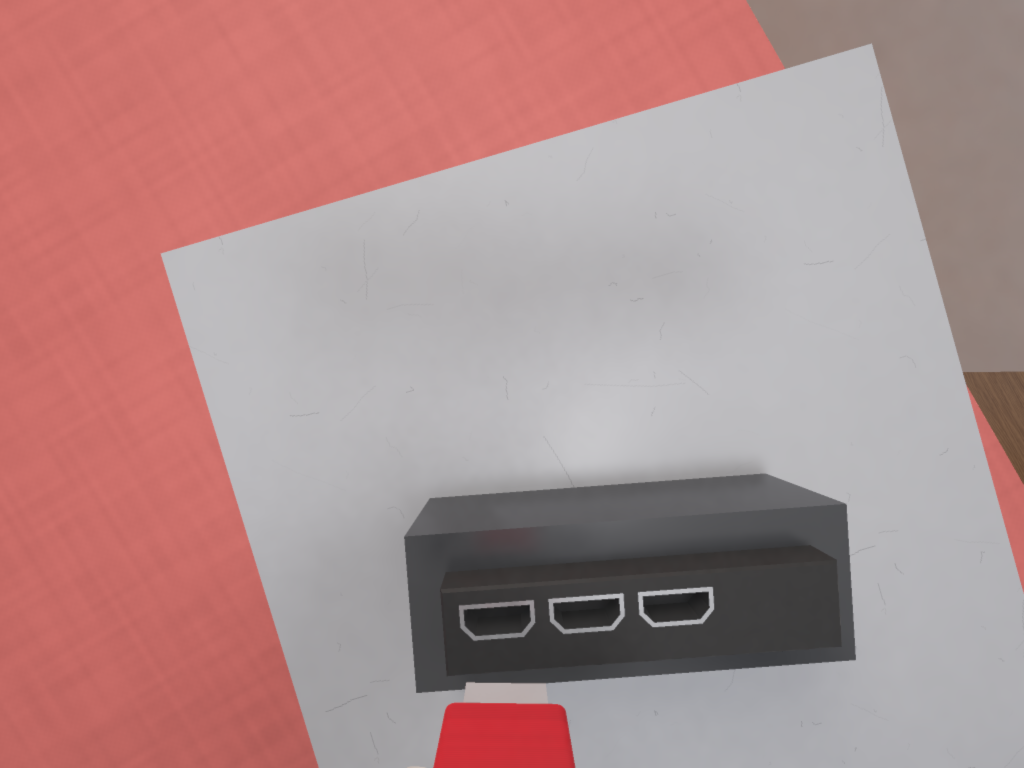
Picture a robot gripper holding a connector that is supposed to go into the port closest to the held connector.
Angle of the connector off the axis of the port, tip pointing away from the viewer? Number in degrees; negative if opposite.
+1.5
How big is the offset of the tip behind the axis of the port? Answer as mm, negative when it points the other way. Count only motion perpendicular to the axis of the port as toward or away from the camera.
+6.1
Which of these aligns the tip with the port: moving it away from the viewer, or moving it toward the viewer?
toward
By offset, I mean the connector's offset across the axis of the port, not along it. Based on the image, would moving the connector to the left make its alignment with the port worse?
No
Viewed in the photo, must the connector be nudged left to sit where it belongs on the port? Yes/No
Yes
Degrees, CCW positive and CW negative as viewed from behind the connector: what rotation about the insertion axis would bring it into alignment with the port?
5.1°
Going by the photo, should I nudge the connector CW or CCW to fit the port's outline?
Nudge it 5.1° CCW.
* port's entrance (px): (497, 620)
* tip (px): (505, 698)
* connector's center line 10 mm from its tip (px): (505, 736)
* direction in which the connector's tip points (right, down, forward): [0.00, 0.01, 1.00]
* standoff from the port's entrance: 19.4 mm
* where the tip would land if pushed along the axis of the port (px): (506, 642)
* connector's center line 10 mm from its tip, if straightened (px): (505, 737)
